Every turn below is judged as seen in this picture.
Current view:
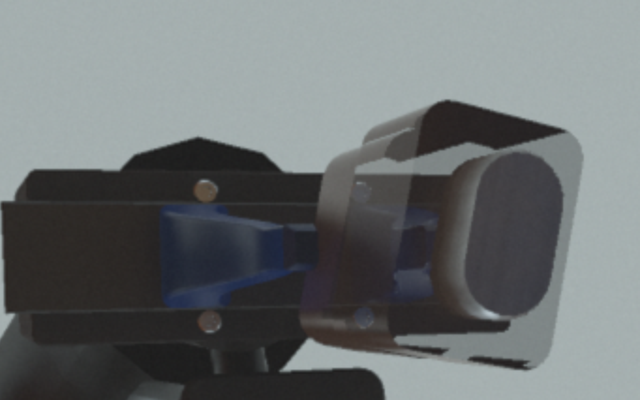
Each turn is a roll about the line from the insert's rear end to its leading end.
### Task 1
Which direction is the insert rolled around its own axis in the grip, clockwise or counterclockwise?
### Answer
clockwise
